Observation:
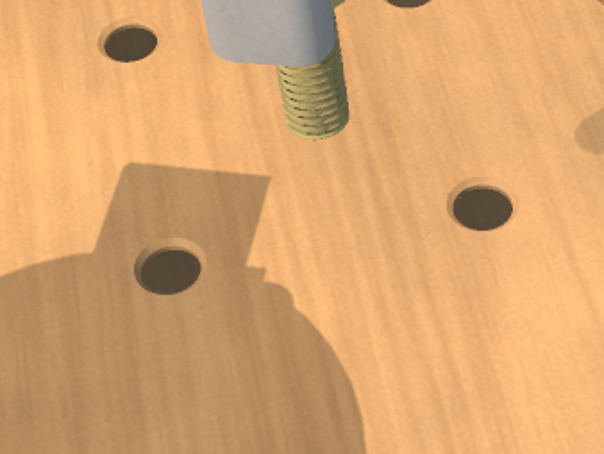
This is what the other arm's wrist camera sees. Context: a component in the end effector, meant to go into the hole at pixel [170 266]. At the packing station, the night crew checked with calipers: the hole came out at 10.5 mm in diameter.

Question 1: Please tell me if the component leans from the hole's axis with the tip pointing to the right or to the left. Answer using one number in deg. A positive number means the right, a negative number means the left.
2
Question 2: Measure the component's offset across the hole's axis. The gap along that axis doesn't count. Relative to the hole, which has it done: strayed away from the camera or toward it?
toward
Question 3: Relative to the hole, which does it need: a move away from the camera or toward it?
away
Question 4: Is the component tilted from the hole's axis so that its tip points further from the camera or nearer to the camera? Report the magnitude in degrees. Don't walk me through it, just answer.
5° nearer
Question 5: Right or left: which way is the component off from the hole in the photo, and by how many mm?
Right, 27.5 mm
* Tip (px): [318, 119]
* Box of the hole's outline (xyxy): [140, 242, 200, 289]
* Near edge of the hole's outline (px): [173, 289]
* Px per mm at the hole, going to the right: 5.8
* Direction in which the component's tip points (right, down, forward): [0.12, 0.72, 0.68]
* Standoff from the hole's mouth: 43.0 mm
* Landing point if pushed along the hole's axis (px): [338, 293]
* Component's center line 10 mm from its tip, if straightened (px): [312, 73]
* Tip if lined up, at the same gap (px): [132, 93]
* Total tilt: 5°
